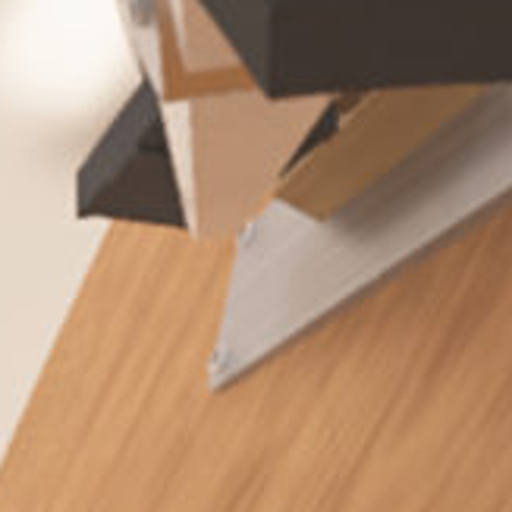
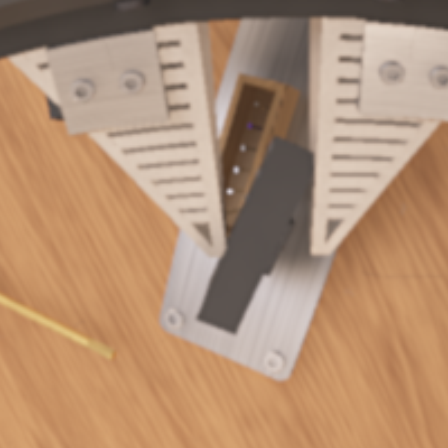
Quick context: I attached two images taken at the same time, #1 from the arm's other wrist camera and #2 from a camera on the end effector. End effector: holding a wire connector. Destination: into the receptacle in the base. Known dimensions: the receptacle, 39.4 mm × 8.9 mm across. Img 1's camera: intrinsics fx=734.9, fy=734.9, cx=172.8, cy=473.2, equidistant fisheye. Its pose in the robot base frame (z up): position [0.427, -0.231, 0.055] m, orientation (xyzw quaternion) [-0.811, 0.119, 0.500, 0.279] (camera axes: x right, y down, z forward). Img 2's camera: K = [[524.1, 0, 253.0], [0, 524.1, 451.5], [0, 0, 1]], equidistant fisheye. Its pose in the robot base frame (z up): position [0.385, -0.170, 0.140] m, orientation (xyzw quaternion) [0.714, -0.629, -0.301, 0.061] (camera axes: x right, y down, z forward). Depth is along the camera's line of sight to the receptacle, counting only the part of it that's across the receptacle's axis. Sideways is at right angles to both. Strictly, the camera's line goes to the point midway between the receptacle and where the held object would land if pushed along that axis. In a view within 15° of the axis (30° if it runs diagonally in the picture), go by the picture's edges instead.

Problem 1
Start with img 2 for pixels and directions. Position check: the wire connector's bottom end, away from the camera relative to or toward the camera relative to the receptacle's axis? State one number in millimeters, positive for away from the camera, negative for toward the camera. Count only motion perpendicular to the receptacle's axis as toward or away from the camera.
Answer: -7.0

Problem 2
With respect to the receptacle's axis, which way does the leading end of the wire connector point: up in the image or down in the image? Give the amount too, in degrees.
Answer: up, 8°

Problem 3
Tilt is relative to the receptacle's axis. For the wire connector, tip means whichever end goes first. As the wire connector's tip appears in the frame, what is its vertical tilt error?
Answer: Tip tilted up

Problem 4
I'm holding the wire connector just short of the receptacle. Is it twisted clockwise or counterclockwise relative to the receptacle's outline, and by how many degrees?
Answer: Clockwise, 7 degrees.

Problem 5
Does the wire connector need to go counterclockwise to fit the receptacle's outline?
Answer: Yes

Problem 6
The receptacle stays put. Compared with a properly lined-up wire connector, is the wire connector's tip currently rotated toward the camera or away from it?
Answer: The tip is rotated 19° away from the camera.

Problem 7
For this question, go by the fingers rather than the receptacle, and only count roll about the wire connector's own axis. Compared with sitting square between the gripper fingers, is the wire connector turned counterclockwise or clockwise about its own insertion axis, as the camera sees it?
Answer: Clockwise

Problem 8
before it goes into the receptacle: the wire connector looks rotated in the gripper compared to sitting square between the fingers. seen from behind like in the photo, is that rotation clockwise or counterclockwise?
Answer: clockwise
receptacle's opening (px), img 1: (345, 102)
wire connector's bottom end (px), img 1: (265, 165)
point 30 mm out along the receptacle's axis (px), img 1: (185, 11)
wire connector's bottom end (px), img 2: (256, 216)
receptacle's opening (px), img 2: (237, 158)
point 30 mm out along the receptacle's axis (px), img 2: (179, 155)
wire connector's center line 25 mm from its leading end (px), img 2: (254, 240)
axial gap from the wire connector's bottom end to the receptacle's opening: 6.9 mm
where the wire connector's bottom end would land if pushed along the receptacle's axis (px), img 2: (266, 214)
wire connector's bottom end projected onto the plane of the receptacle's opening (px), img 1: (300, 184)
